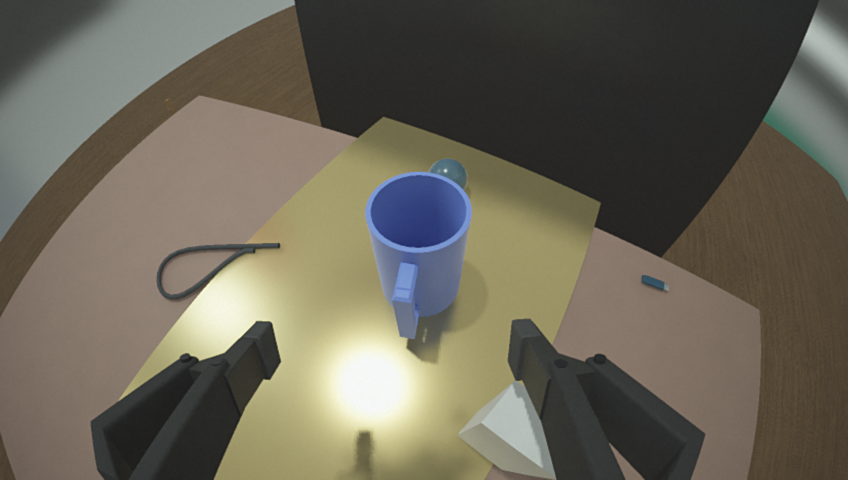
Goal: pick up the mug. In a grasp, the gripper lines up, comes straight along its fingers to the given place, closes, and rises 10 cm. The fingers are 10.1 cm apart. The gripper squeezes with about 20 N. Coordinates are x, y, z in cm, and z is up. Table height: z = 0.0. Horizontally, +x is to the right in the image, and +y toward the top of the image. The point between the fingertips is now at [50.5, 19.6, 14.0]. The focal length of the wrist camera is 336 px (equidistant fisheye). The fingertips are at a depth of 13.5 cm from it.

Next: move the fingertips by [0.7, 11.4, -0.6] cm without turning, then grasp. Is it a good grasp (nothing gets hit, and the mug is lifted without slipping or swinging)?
No

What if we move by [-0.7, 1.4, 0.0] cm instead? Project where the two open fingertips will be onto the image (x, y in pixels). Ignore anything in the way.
[270, 312] and [490, 311]

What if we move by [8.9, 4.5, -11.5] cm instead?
[455, 336] and [574, 327]

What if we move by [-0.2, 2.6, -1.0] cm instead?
[290, 300] and [494, 297]

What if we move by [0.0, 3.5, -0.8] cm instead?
[296, 282] and [497, 279]

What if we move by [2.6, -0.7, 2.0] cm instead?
[317, 347] and [587, 336]

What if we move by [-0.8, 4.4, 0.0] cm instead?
[280, 259] and [482, 256]

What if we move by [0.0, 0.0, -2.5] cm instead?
[296, 358] and [497, 357]

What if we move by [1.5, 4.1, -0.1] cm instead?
[321, 265] and [527, 260]
